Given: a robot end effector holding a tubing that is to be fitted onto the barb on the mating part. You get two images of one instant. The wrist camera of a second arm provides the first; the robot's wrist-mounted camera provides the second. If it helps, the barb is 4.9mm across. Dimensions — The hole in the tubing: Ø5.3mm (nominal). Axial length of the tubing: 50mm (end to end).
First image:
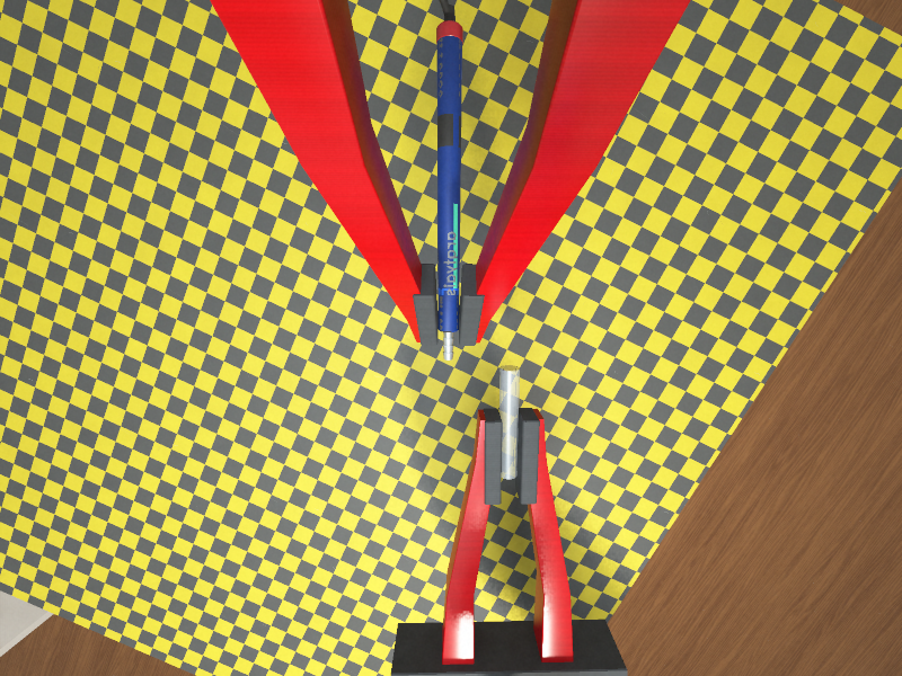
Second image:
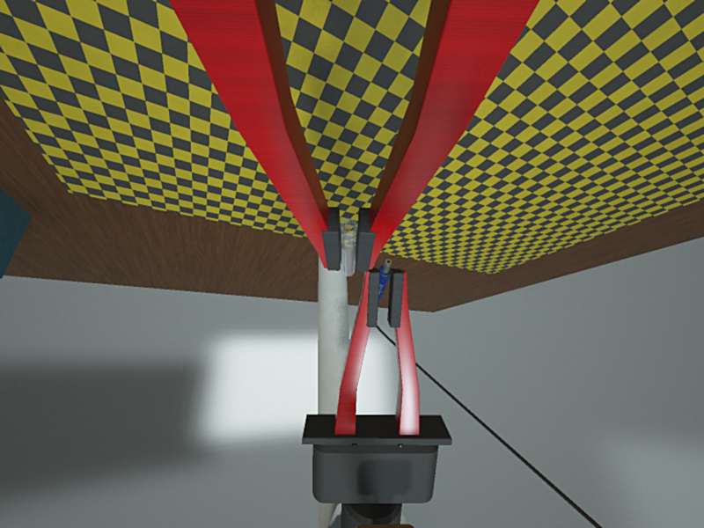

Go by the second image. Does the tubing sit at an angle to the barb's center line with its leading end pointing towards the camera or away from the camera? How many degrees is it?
Away, 1.8°
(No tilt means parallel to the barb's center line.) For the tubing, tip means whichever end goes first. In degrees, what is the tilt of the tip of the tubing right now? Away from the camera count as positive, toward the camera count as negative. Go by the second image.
+1.8°
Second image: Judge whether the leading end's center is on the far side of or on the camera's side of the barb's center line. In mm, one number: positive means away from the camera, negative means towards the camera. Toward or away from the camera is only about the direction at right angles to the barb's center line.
-13
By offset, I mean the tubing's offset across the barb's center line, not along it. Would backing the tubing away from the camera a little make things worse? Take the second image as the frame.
No
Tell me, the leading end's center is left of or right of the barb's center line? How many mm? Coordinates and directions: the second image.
Left, 24 mm
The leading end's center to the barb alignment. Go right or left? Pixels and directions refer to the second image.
Right
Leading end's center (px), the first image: [509, 367]
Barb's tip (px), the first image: [448, 359]
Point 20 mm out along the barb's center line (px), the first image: [448, 401]
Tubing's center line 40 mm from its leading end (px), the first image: [508, 454]
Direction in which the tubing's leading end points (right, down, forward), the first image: [-0.02, -0.98, -0.21]
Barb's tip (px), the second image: [388, 261]
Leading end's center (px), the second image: [348, 270]
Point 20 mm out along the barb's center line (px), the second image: [394, 245]
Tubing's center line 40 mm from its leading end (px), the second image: [348, 237]
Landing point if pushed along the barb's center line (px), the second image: [348, 271]
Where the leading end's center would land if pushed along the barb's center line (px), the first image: [509, 364]
